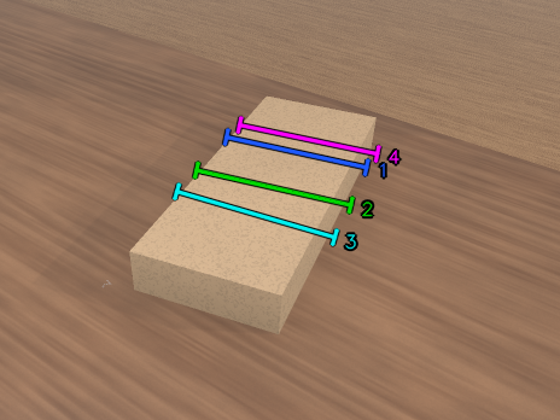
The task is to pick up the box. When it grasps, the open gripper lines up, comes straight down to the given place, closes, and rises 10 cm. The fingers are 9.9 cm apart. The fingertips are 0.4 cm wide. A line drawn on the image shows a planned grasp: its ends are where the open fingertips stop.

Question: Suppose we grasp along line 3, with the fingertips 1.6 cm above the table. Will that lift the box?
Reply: Yes
